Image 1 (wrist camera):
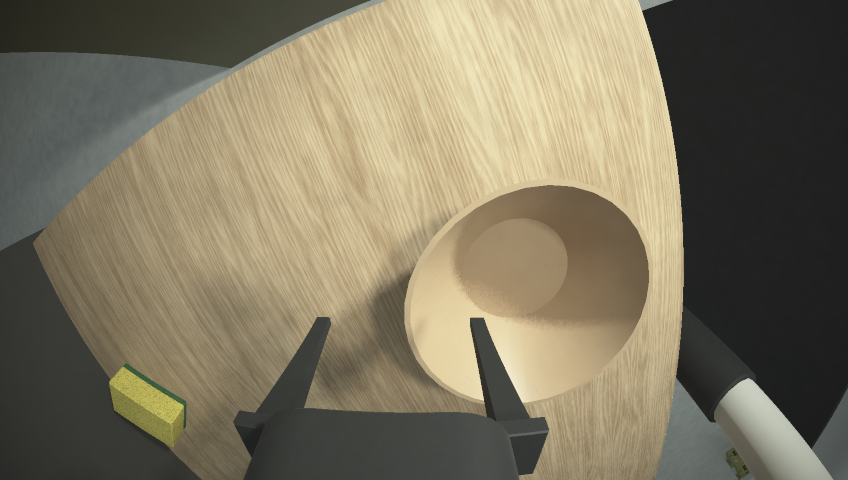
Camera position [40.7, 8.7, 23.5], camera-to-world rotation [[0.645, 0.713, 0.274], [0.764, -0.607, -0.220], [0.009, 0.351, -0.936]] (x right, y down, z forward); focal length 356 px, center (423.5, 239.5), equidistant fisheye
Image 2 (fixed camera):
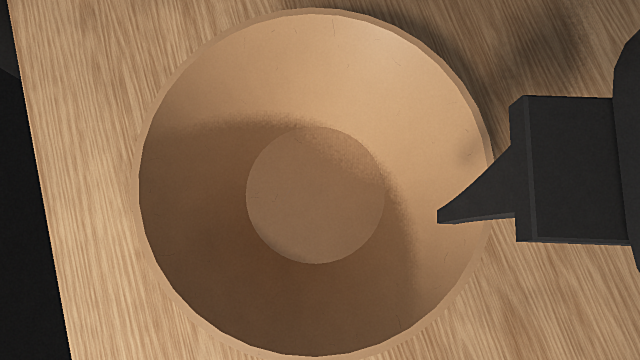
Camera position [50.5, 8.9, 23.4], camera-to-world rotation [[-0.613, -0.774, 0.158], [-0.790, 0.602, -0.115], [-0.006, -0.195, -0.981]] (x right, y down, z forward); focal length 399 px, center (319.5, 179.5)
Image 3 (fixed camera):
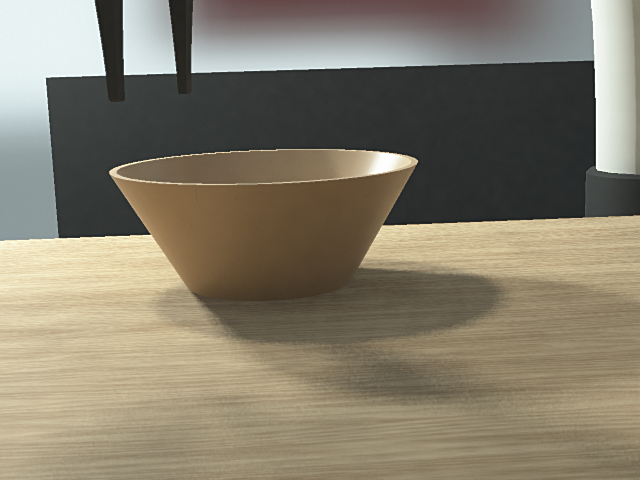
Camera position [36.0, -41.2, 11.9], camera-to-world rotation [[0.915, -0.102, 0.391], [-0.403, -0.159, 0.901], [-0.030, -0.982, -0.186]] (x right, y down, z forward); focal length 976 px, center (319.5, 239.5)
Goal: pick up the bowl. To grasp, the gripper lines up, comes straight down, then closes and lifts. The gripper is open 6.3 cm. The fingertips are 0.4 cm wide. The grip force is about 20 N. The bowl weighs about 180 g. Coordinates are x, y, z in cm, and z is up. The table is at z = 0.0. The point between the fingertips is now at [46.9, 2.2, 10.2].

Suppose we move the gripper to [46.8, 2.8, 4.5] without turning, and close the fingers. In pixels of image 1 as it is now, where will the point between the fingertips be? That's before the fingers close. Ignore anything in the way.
[410, 260]

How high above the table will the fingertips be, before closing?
4.5 cm

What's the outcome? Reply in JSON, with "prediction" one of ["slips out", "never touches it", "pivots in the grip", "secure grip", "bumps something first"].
{"prediction": "pivots in the grip"}
